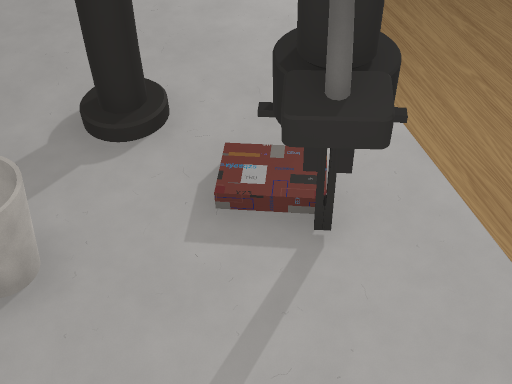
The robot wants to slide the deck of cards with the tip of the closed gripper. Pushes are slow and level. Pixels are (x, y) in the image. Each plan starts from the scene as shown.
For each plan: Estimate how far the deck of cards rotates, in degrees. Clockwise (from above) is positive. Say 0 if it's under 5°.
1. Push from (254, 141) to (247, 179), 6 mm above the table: -28
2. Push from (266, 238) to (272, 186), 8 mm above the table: 0
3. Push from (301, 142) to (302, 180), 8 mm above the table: 30
